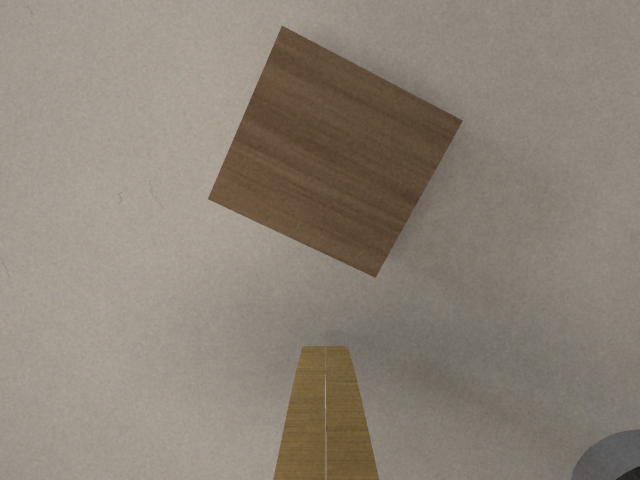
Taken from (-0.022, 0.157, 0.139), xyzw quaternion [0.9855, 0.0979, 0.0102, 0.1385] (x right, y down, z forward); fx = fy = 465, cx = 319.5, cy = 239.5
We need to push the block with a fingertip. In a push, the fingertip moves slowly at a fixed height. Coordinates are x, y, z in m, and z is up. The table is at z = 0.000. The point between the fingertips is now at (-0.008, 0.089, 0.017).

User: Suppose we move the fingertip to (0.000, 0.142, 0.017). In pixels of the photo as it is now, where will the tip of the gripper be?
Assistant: (393, 180)

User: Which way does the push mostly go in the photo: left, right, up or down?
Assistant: up

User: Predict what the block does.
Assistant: It slides, and turns counterclockwise by about 35° (seen from above).
